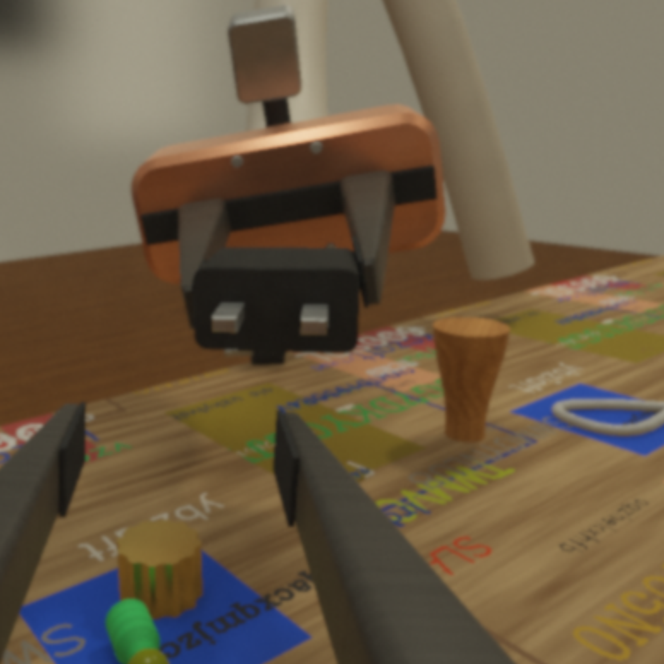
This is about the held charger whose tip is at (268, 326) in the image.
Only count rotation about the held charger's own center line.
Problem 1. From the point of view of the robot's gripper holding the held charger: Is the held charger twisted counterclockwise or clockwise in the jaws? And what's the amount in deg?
counterclockwise, 9°
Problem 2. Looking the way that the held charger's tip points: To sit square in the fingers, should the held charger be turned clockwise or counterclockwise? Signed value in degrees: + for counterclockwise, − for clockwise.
-9
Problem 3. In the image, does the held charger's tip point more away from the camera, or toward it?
toward
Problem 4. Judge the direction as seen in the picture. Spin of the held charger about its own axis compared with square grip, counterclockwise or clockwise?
clockwise
